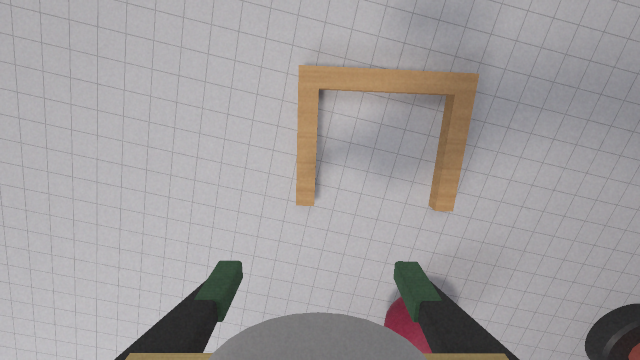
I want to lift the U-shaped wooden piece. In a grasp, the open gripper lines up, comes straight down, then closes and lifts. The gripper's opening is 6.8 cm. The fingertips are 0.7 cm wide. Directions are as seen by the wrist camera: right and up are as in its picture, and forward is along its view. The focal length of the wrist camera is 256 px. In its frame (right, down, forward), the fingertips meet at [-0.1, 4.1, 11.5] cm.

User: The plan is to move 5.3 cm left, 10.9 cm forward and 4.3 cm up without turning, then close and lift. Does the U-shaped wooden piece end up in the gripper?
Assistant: No.
